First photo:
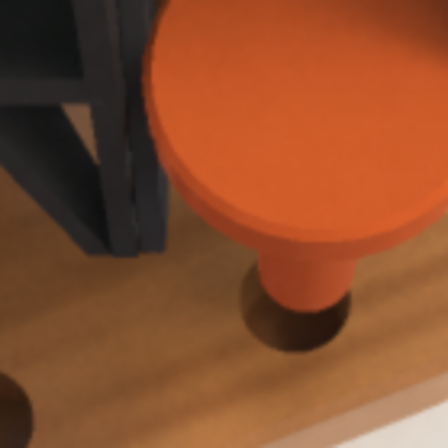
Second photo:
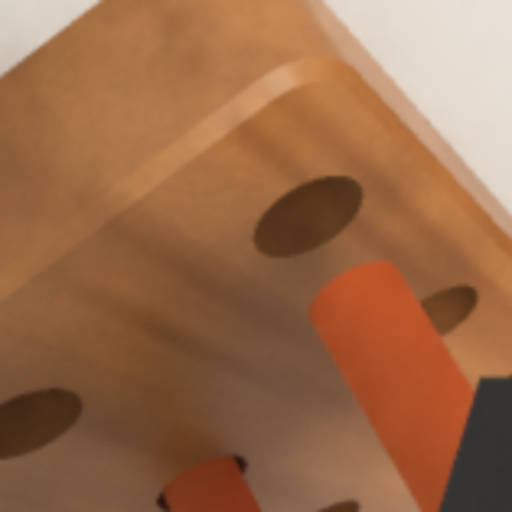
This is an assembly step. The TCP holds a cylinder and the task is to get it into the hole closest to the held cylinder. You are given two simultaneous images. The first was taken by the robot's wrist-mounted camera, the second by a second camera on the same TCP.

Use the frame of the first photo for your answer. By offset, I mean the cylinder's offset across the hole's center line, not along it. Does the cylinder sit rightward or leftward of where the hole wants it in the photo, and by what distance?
Rightward, 0.7 mm

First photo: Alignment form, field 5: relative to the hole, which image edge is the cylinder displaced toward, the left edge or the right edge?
Right edge

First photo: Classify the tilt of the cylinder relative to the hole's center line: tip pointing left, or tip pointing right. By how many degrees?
0°

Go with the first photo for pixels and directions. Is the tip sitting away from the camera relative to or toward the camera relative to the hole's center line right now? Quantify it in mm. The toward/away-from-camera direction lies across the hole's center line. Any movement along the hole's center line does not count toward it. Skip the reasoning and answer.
Away, 0.2 mm

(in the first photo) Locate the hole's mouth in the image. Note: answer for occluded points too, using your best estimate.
(295, 299)

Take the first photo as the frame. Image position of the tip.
(306, 265)

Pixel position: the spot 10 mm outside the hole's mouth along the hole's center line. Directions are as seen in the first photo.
(297, 257)

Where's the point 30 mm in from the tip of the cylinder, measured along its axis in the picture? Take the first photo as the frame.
(320, 80)

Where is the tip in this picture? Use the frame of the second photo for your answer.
(354, 294)

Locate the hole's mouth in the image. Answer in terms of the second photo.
(309, 217)

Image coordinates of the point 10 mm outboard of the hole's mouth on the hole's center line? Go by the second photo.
(372, 323)

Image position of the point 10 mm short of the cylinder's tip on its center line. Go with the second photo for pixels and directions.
(422, 407)

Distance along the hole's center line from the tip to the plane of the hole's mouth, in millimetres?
7.7 mm

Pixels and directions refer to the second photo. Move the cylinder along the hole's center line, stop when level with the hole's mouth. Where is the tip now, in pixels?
(305, 213)

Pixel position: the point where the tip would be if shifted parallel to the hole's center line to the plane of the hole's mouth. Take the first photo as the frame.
(304, 297)

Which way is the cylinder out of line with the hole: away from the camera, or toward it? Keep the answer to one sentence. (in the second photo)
It is out of line toward the camera.

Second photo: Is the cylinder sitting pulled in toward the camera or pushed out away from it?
Pulled in toward the camera, 0.7 mm.
